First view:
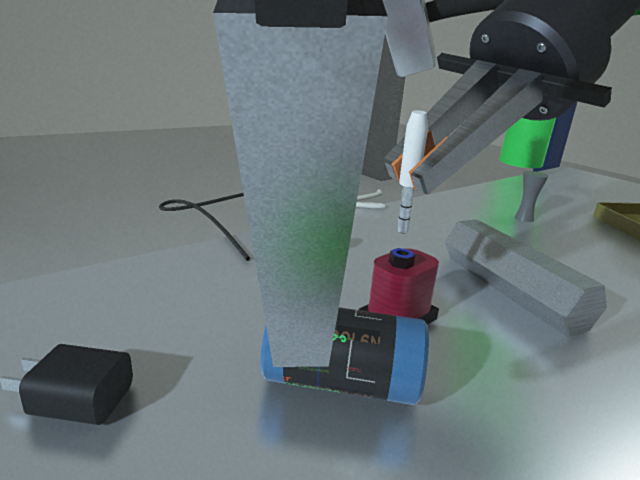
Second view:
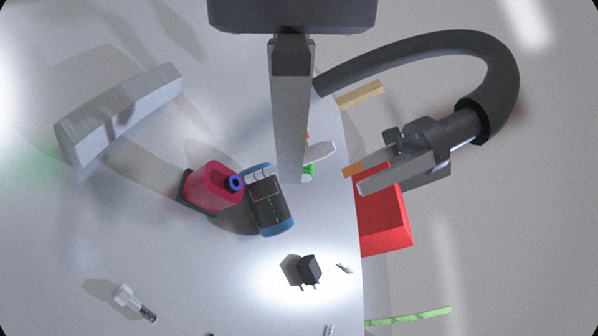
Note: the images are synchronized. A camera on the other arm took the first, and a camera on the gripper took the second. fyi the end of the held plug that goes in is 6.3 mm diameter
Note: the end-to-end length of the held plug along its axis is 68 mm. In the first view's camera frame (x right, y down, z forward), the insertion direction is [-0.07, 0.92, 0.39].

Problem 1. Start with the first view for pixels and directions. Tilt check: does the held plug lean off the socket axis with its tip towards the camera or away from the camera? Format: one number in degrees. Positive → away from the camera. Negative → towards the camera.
8

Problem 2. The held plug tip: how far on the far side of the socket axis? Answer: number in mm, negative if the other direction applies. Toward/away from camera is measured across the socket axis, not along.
1.5
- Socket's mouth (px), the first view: [402, 252]
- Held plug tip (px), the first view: [402, 231]
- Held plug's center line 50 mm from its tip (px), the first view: [414, 147]
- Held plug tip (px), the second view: [246, 180]
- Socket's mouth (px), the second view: [235, 182]
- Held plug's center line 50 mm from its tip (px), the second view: [308, 155]
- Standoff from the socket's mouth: 12.3 mm
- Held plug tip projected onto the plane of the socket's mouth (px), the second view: [235, 185]
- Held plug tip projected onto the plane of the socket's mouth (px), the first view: [399, 251]

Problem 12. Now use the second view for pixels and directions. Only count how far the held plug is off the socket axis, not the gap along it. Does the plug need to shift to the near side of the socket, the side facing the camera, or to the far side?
far

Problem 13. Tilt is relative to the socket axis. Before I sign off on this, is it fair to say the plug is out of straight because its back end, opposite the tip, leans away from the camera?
Yes

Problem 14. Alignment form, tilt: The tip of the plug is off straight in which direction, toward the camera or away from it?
The tip is off straight by 8° toward the camera.
